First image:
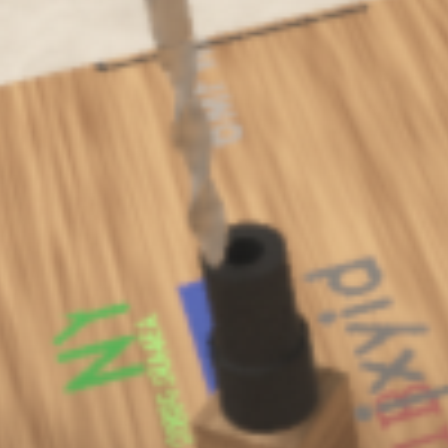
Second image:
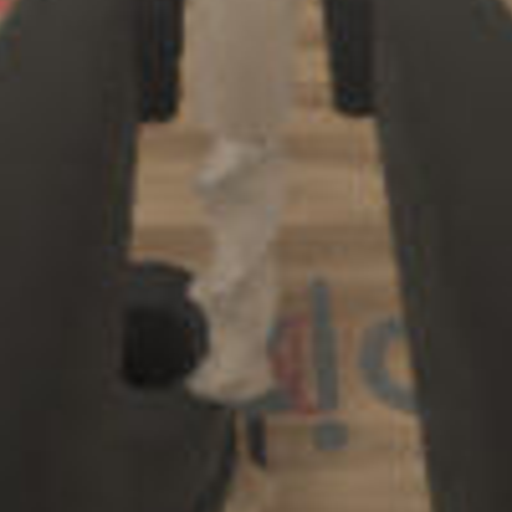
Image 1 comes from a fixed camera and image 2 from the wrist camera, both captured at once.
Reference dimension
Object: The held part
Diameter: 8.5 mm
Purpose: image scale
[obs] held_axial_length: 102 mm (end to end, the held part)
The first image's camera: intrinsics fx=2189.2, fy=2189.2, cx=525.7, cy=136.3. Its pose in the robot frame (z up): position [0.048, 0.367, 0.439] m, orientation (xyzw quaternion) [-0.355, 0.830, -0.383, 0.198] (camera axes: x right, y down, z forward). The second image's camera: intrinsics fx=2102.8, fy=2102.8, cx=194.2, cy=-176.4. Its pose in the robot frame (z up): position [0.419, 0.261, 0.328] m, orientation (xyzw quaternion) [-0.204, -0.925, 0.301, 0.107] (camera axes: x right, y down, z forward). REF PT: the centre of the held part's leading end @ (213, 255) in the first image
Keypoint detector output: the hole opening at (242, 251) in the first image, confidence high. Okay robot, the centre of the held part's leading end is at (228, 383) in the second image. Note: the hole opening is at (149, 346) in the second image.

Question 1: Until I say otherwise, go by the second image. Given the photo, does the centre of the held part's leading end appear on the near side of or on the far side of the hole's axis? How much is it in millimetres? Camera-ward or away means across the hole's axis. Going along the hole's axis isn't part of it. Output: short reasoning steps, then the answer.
The second image: leading end at (228, 383), hole at (149, 346)
The first image: leading end at (213, 255), hole at (242, 251)
Let g be the gap along the axis, d the offset away from the second image's camera, and s the offset to the right in the second image
s ≈ 8.6 mm
In the second image it looks -2.4 mm out along the axis: 0.39 g + 0.92 d - 0.04 s = -2.4
In the first image it looks 0.2 mm out along the axis: 0.76 g - 0.08 d - 0.65 s = 0.2
Solving: g = 7.1 mm, d = -5.2 mm
Answer: near side, 5.2 mm

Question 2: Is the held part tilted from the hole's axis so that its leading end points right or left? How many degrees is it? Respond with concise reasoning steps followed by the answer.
Leading end at (228, 383)
50 mm back along its center line: (239, 138)
If it were straight, that would be at (281, 145)
The difference has a component of 43.4 px left
At about 12.21 px/mm, that's 43.4 / 12.21 = 3.6 mm
Its tail end leans asin(3.6 / 50) = 4° that way, so its leading end points right
Answer: right, 4 deg

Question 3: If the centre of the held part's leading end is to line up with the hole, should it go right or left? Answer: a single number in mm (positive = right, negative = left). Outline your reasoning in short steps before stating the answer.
Leading end at (228, 383), hole at (149, 346)
Gap along the axis ≈ 7.1 mm
Pushed straight in, it lands at (222, 409)
Its miss has a component of 82.8 px right
Scale that way ≈ 9.59 px/mm
Offset = 82.8 / 9.59 = 8.6 mm
Answer: -8.6

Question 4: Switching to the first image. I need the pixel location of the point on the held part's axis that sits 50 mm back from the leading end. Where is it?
(178, 62)

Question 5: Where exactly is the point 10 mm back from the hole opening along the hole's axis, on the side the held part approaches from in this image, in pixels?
(236, 217)

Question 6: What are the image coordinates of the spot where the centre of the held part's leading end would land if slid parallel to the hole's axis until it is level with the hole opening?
(218, 280)

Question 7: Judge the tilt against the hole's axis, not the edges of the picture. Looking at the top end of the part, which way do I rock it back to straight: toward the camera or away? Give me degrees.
Toward the camera, 4°

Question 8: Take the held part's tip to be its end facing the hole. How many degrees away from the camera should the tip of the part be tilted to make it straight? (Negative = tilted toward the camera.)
4°
